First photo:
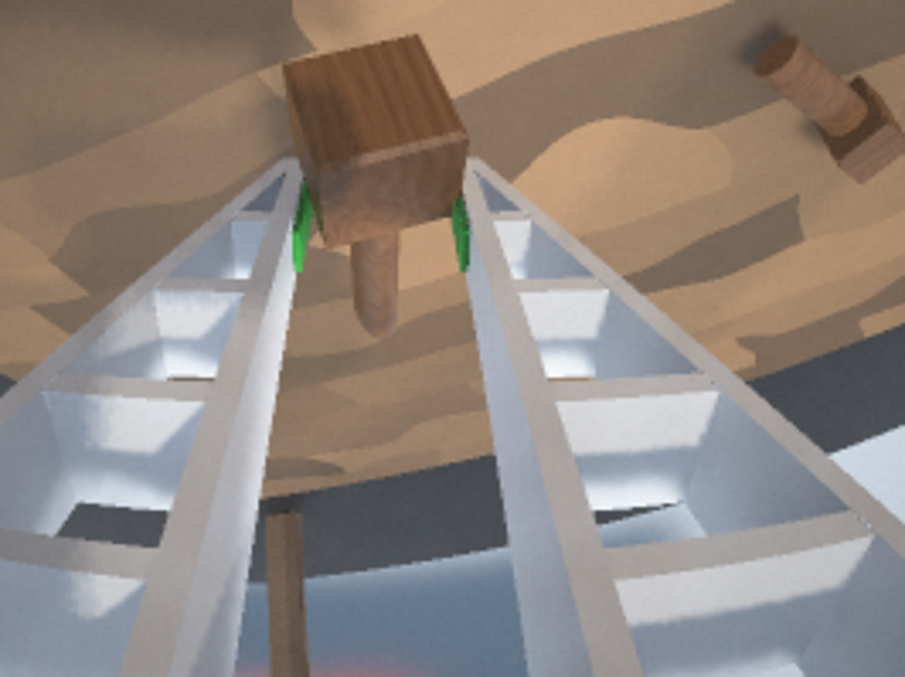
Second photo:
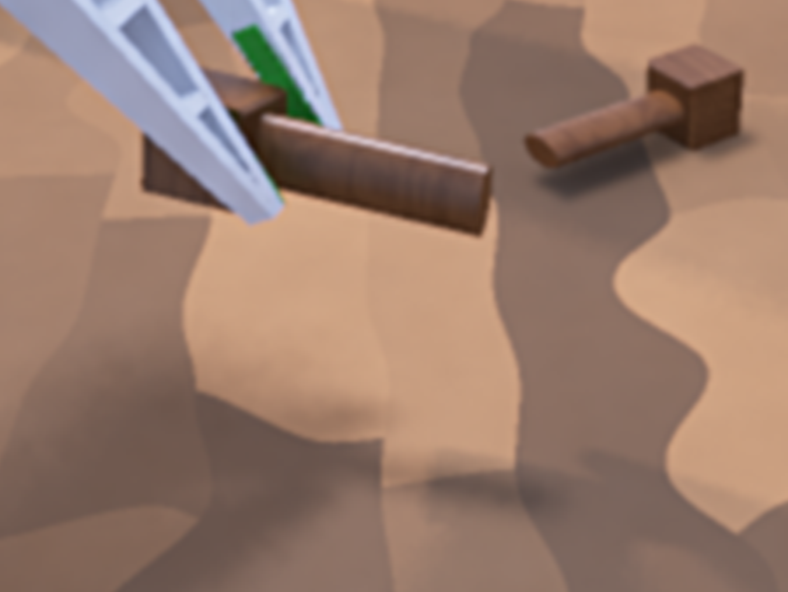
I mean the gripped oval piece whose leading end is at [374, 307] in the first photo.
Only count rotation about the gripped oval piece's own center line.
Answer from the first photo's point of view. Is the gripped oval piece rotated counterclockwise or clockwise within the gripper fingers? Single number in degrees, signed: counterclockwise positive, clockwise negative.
17
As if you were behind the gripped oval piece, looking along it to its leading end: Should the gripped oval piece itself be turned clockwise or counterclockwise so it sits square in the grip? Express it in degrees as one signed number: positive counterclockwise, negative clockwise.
-17
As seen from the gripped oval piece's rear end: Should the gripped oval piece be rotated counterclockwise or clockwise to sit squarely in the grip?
clockwise
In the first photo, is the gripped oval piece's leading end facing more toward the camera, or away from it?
away
